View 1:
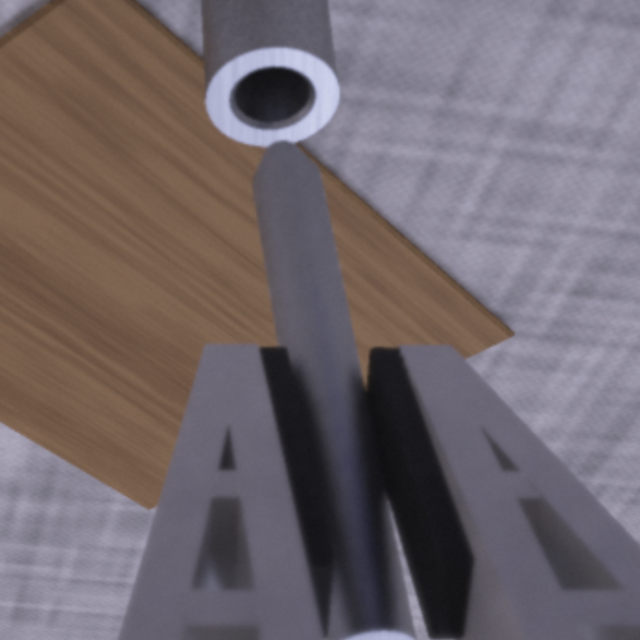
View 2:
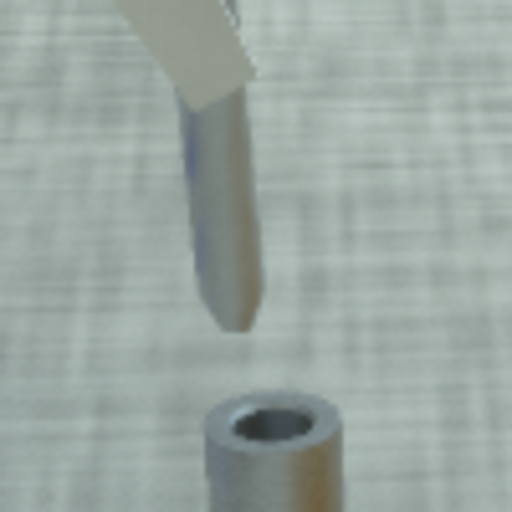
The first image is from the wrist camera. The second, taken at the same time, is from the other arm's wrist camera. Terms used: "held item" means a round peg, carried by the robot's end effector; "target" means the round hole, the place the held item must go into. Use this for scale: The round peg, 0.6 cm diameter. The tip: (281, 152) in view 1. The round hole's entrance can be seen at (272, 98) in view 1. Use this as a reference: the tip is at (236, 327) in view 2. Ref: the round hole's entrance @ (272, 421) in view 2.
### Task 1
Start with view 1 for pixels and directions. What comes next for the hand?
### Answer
Tilt the round peg's rear end 4 deg left, pivoting on its tip. Move the round peg 3 mm to the far side. Then slide it straight in.
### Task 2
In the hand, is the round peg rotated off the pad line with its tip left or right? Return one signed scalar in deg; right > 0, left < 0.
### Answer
-3
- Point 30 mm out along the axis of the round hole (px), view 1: (295, 354)
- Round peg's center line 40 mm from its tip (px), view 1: (352, 537)
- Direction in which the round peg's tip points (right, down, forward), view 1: [-0.07, -0.77, 0.64]
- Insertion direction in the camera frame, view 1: [-0.01, -0.79, 0.61]
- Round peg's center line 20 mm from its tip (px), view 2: (213, 115)
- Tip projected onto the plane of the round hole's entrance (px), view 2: (242, 425)
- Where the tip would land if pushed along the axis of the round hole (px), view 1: (274, 76)
